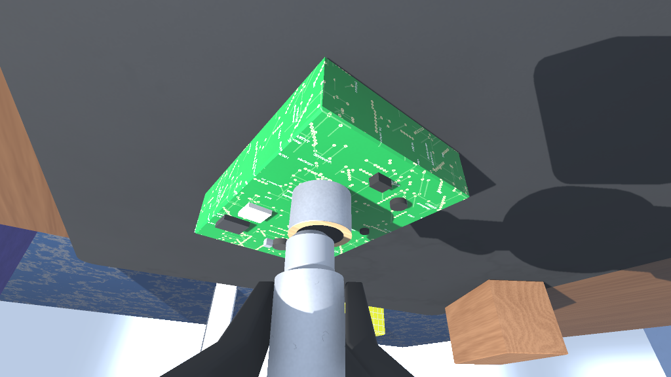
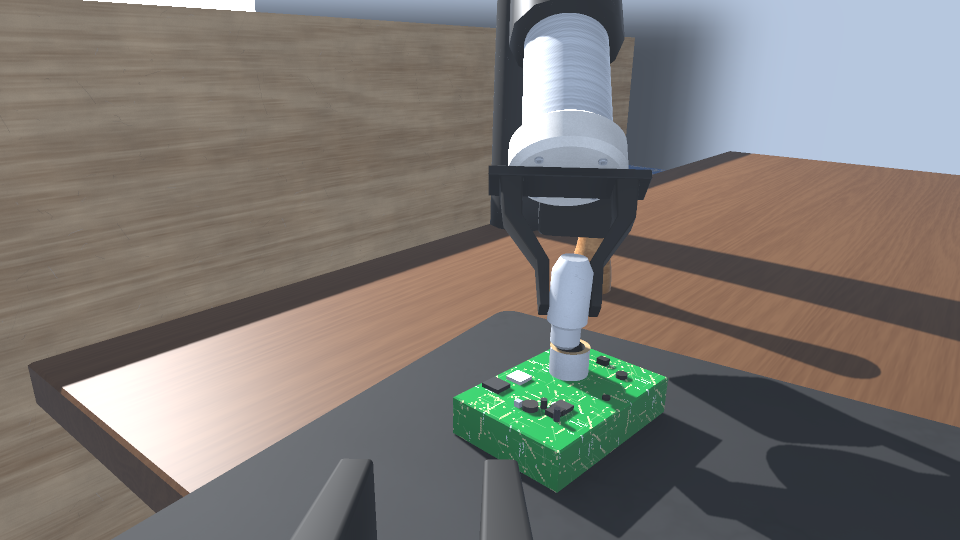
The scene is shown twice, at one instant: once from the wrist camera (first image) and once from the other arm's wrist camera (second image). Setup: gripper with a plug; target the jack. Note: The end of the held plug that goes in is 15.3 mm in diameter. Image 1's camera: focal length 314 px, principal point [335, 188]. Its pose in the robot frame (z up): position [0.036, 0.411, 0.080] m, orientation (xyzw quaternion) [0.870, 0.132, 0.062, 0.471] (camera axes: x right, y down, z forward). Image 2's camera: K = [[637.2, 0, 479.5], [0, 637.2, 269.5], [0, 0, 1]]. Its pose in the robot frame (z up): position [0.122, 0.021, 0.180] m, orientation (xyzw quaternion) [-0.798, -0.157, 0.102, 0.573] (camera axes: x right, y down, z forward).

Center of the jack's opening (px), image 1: [319, 235]
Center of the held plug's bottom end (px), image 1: [310, 236]
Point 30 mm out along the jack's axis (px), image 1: [315, 336]
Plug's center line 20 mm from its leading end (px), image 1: [309, 300]
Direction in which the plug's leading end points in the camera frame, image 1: [-0.03, -0.84, 0.55]
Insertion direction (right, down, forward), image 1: [0.02, -0.84, 0.55]
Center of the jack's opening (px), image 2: [570, 345]
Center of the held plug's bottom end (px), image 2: [564, 345]
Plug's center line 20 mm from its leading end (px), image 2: [568, 309]
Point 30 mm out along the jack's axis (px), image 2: [574, 292]
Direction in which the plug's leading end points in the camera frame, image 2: [-0.06, 0.94, 0.32]
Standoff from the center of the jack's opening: 0.0004 m
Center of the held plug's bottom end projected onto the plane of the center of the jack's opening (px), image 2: [564, 345]
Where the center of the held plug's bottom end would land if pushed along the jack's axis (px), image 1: [310, 235]
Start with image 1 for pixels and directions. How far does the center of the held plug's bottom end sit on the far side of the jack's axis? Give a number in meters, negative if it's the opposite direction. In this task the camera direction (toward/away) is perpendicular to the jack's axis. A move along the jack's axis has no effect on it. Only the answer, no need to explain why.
0.0006
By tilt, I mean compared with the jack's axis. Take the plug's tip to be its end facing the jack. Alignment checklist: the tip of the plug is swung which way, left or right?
left
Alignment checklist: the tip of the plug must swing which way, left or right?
right
